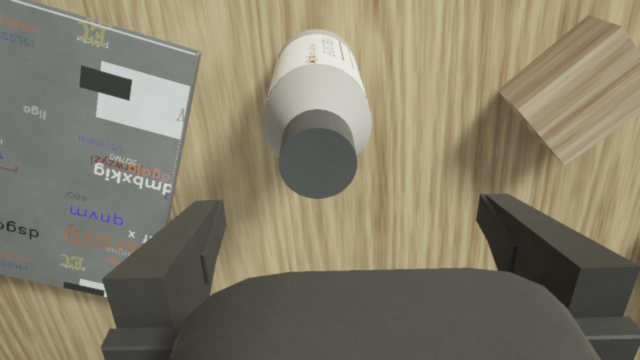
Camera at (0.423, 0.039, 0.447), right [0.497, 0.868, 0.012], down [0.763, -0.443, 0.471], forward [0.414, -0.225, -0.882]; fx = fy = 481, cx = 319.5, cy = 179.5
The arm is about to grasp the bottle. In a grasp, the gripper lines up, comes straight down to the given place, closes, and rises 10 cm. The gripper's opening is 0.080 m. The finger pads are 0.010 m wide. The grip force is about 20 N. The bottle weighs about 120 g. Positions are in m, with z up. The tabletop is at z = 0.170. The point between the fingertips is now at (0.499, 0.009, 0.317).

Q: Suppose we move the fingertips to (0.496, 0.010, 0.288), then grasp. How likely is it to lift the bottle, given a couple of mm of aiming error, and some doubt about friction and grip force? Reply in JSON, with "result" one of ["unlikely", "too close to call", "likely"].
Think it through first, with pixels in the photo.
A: Open fingertips: (236, 165) and (454, 160)
Their height above the table: 0.118 m
Way in: clear.
The fingers overlap it by 0.006 m from their tips.
Width at the pads: 0.028 m
Once gripped, the pads press on it head-on.
Weight: about 120 g
Center of mass: (316, 100), 0.003 m horizontally from the middle of where it's gripped
The pads can hold that.
Answer: {"result": "likely"}

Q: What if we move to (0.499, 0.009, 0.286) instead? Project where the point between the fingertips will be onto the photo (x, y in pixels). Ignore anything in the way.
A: (345, 165)

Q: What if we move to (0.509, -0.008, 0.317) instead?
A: (321, 253)

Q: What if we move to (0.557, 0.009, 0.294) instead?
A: (414, 284)

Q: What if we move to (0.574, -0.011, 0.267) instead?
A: (380, 287)

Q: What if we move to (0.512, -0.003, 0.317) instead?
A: (340, 255)

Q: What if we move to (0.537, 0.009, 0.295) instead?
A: (393, 252)

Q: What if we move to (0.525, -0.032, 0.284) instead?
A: (289, 257)
